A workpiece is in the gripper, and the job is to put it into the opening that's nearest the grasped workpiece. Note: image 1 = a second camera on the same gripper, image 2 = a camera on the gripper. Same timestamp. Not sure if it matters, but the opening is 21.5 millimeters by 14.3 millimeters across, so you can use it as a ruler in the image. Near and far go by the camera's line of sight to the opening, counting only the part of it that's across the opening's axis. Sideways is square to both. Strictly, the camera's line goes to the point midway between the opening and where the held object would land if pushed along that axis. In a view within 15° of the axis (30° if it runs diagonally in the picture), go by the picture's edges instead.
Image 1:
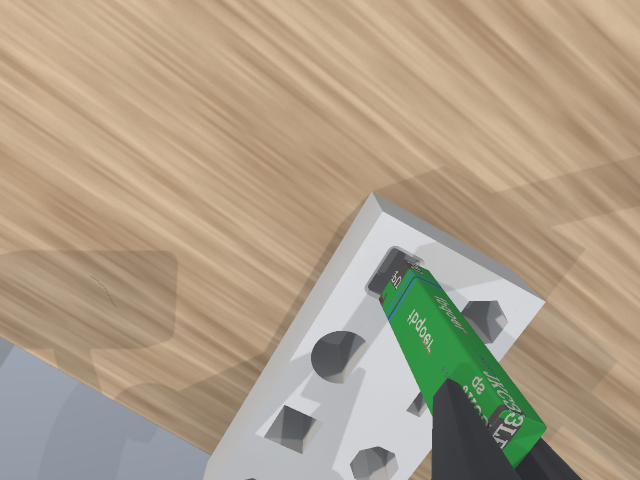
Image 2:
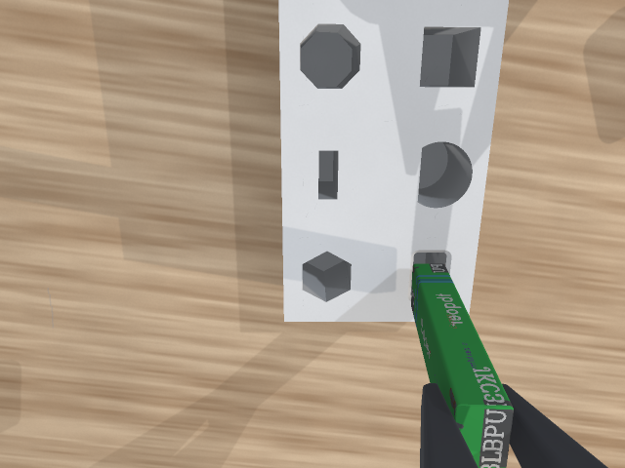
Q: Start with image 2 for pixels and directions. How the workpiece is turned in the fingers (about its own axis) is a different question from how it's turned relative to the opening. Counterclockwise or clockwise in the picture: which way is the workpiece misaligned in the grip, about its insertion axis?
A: counterclockwise

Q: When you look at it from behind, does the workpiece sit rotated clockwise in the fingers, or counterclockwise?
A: counterclockwise

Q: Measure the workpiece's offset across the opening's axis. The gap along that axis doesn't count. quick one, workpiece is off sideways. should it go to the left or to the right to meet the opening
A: to the right

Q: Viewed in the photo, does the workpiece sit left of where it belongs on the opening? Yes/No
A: Yes

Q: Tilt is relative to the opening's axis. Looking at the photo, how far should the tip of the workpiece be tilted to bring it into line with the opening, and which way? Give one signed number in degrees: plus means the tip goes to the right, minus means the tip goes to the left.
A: -5°

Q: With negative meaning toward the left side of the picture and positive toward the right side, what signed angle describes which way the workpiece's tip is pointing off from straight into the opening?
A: +5°

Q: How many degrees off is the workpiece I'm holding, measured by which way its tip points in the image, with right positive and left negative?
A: 5°

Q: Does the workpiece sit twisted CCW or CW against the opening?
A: It sits twisted 2° CCW.
